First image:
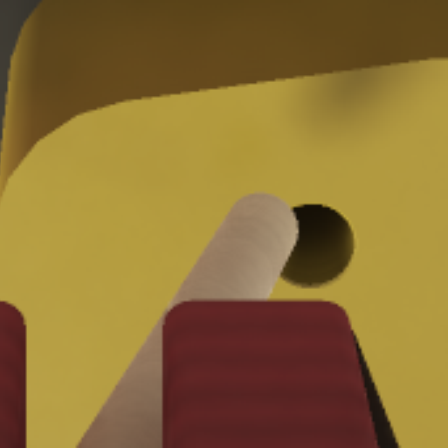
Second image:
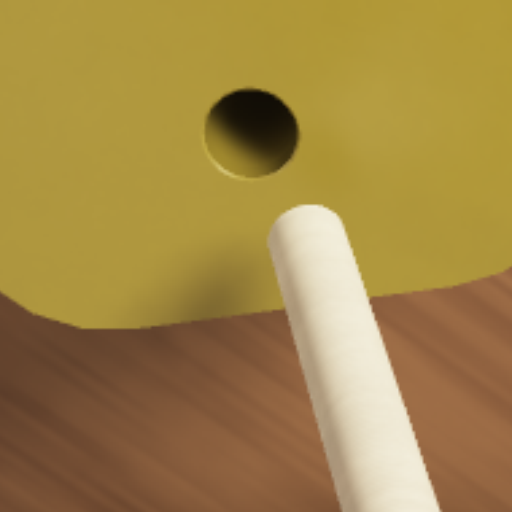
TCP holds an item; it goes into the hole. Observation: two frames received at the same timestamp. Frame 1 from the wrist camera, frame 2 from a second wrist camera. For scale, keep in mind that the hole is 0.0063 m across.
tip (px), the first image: (261, 228)
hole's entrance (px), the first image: (311, 245)
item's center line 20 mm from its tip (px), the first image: (211, 316)
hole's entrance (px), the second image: (250, 134)
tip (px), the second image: (306, 238)
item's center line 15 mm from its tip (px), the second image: (346, 367)
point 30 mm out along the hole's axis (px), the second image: (195, 322)
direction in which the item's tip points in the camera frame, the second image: [-0.22, -0.42, 0.88]
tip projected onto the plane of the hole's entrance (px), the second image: (314, 197)
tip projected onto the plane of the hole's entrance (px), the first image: (254, 187)

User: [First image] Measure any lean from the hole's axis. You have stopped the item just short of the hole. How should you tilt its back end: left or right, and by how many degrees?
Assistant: Right, 11°

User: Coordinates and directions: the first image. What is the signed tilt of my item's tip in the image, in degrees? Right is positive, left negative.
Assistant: 11°

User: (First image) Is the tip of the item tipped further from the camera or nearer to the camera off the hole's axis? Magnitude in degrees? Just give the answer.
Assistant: 11° further

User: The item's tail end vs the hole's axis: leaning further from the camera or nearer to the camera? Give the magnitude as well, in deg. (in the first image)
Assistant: 11° nearer

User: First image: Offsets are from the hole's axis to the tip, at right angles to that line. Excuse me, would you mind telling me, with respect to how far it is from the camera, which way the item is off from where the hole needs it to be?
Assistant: Too near the camera

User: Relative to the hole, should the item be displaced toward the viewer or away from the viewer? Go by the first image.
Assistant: Away from the viewer

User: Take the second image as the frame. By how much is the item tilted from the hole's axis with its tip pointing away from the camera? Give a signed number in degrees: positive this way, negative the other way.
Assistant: -5

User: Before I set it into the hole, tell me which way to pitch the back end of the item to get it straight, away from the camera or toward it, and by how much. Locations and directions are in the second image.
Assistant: Toward the camera by 5°

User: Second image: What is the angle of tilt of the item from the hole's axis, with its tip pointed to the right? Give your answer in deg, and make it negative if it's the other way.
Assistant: -15
